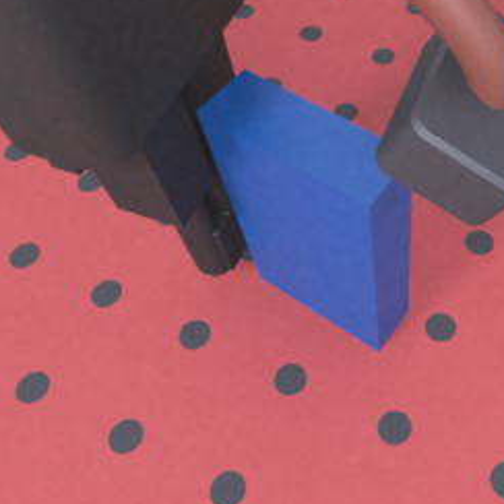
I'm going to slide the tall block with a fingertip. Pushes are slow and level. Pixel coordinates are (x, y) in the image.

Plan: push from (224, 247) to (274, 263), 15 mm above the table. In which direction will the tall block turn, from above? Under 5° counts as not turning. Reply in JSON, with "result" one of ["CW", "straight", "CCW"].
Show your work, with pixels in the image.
In the image, it goes mostly right.
The center of mass is at (320, 228). Projected to the push's height, it's at (330, 279).
The push's line passes through the center of mass.
Pushing right, through the center of mass, slides it with almost no turn.
Answer: {"result": "straight"}
